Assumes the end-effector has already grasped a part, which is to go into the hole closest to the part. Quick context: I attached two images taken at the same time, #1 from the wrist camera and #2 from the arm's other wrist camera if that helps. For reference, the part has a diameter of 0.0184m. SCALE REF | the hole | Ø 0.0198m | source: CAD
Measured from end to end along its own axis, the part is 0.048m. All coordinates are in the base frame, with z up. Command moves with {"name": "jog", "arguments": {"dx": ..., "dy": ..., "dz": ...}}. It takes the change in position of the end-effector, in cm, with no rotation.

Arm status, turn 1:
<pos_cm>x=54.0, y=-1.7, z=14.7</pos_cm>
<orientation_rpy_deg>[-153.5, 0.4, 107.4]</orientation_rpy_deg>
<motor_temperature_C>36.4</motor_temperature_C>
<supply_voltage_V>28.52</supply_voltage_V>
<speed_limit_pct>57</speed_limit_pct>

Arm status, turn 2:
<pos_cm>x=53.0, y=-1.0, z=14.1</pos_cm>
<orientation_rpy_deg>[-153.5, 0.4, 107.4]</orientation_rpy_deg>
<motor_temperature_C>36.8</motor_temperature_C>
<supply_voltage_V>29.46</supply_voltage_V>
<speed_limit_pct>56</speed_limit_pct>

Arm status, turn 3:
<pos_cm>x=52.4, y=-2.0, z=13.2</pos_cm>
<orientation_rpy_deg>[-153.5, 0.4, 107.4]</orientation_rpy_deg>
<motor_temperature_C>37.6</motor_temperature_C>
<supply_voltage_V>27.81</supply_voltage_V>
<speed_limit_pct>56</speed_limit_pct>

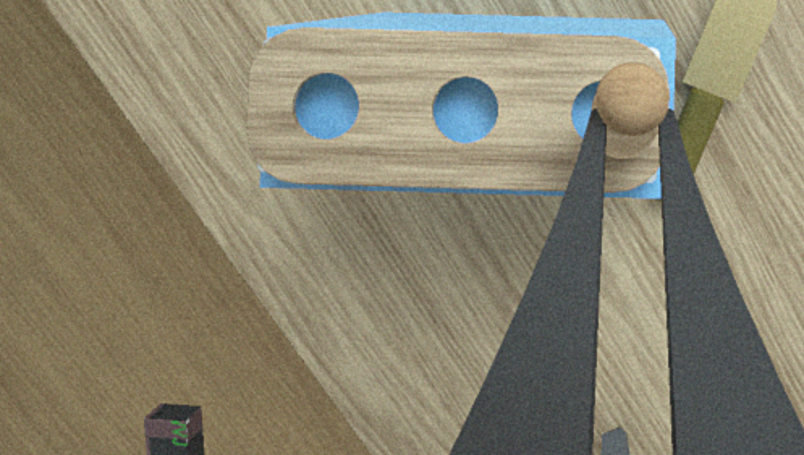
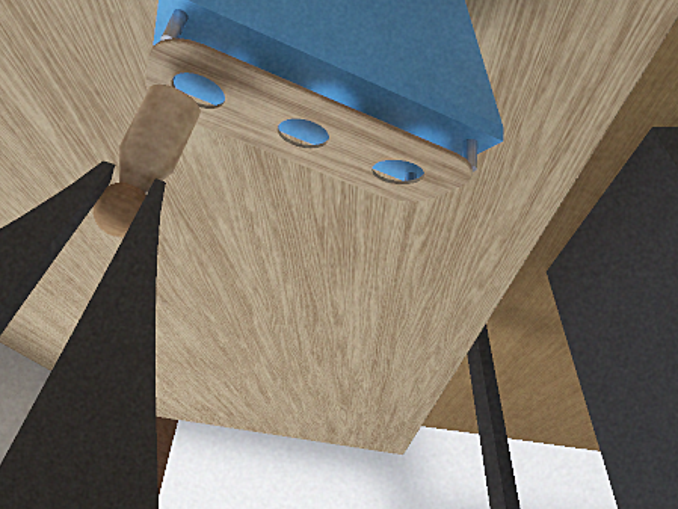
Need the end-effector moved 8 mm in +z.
{"name": "jog", "arguments": {"dx": 0.0, "dy": 0.0, "dz": 0.8}}

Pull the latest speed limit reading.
56%
